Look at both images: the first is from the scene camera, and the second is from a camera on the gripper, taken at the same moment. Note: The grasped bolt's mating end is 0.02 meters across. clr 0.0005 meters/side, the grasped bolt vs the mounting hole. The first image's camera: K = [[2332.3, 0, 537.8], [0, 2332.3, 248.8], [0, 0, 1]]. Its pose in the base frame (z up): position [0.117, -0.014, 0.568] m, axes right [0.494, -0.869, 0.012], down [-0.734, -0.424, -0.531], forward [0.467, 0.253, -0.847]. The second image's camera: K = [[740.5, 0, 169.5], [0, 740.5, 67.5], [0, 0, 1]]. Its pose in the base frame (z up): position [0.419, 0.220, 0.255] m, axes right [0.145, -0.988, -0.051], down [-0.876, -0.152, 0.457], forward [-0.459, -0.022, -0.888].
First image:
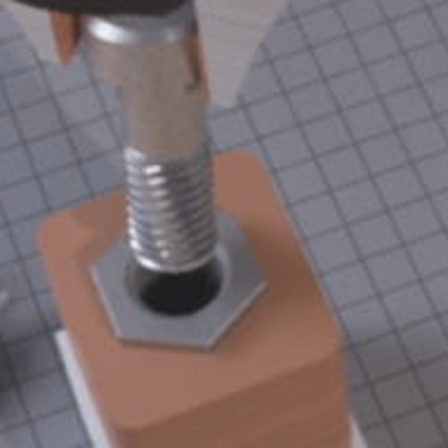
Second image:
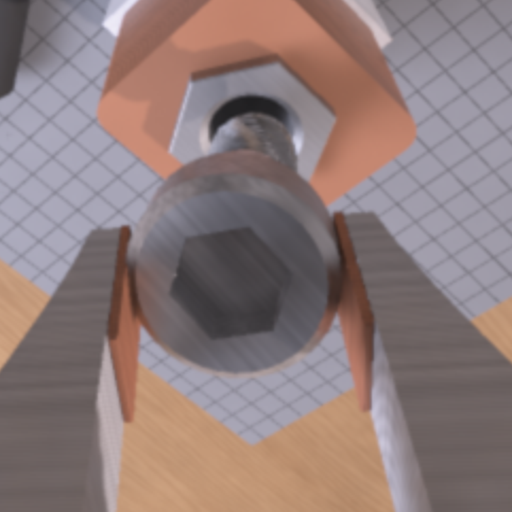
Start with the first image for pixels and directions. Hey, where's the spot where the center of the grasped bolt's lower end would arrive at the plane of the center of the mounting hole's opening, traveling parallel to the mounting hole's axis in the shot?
(181, 269)

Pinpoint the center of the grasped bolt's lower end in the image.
(176, 247)

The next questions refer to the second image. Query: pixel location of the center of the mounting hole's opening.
(251, 136)

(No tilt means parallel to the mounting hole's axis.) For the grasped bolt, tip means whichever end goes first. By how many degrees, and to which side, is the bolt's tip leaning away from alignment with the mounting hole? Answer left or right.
4.2 degrees, right

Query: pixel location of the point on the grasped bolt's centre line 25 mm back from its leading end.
(247, 188)

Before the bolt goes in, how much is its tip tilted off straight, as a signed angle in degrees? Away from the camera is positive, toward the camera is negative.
+18.7°

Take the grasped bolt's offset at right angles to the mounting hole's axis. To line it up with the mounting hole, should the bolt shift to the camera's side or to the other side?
the other side

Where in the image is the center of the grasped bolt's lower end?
(254, 154)

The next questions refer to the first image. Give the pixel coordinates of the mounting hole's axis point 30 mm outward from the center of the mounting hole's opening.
(162, 203)

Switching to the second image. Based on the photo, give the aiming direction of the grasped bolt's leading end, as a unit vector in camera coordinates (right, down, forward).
[0.16, -0.15, 0.97]

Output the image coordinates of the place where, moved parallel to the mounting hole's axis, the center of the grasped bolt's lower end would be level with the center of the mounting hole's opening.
(252, 131)

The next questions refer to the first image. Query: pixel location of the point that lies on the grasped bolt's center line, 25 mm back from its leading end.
(167, 159)

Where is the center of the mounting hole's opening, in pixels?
(178, 273)

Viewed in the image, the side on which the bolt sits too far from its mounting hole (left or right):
Right

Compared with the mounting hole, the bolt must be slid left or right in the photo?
Left
